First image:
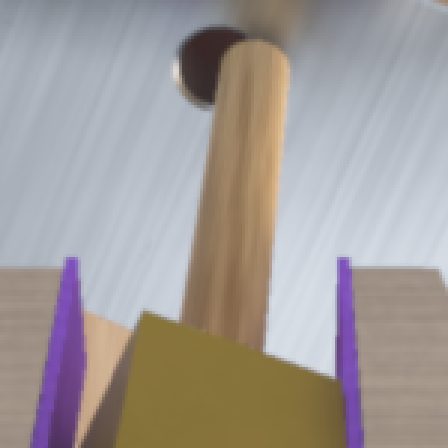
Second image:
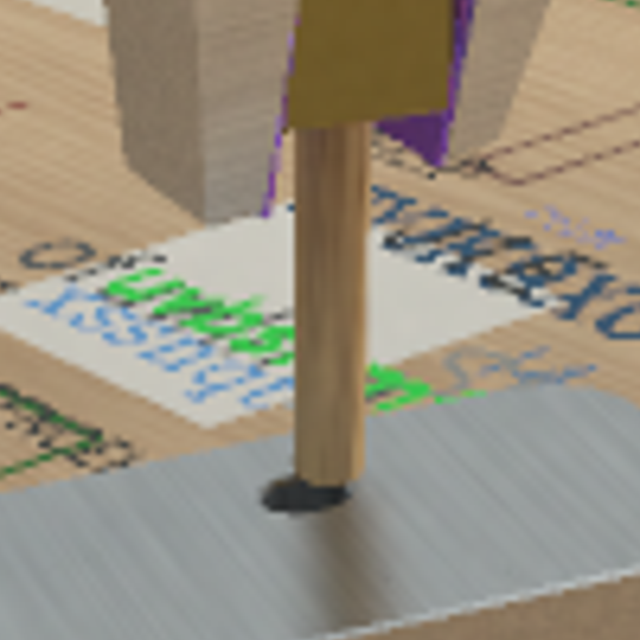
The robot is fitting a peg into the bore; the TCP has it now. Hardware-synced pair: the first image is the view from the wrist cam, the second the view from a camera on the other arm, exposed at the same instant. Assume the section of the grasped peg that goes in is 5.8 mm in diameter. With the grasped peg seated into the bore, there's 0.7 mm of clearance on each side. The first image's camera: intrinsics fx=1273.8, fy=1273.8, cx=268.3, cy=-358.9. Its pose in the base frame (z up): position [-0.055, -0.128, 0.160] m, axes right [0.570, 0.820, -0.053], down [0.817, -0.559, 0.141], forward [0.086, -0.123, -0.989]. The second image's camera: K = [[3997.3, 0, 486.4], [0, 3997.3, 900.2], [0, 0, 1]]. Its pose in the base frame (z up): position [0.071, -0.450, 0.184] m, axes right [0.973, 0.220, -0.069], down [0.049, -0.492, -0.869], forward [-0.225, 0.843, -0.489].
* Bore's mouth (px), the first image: x=219, y=69
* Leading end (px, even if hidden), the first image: x=255, y=65
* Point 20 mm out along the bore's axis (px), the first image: x=193, y=202
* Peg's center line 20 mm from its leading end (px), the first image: x=233, y=241
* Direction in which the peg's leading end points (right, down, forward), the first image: [0.07, -0.31, 0.95]
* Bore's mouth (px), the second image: x=304, y=493
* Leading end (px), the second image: x=328, y=471
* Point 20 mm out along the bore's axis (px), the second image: x=281, y=258
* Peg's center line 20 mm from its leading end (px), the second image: x=331, y=252
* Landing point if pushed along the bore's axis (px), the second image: x=329, y=478
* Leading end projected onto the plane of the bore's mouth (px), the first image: x=256, y=62

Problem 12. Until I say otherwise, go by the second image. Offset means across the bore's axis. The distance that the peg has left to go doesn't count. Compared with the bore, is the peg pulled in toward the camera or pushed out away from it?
Pushed out

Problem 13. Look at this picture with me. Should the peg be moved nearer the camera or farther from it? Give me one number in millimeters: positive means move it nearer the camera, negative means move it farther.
+3 mm

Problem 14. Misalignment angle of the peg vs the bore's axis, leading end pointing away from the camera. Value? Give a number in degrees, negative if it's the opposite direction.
9

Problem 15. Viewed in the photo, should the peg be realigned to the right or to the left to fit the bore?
Left

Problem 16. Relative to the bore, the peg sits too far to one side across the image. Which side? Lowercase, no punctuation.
right

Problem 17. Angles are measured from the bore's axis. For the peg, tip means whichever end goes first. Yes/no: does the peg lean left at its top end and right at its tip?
no

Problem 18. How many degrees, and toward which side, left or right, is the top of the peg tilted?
5 degrees, right

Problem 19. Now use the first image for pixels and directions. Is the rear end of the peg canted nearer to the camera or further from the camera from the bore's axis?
Further

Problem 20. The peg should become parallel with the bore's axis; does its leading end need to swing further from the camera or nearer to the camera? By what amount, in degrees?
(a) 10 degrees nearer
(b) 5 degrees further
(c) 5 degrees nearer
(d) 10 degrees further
d
